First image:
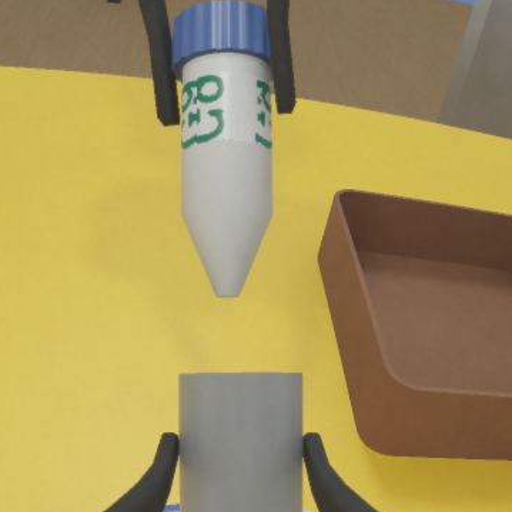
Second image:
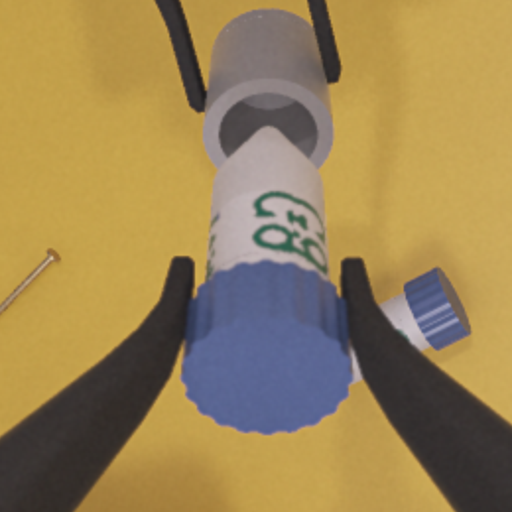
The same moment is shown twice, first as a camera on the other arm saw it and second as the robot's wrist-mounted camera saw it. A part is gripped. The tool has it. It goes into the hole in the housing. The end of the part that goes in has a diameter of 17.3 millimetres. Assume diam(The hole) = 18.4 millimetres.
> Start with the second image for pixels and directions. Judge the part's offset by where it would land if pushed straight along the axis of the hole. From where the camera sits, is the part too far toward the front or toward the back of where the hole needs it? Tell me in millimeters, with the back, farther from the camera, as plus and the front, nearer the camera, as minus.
-8.7 mm
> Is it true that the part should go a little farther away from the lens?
Yes
